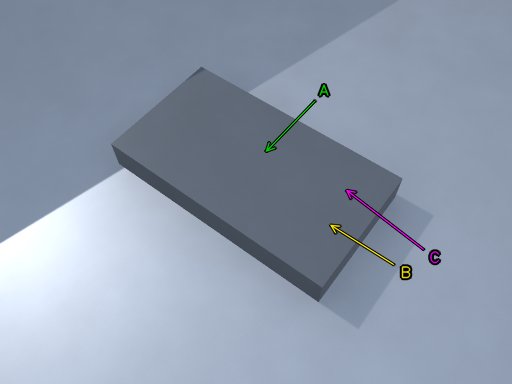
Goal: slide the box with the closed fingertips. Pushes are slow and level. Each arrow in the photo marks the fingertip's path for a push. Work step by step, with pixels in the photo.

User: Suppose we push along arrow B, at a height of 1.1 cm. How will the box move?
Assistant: Center of mass: (253, 170)
Path: (393, 264) to (331, 225)
Looking along the push, its line passes 0.3 cm left of the center of mass.
That leaves almost no lever to turn it.
Answer: It slides along with almost no turn.
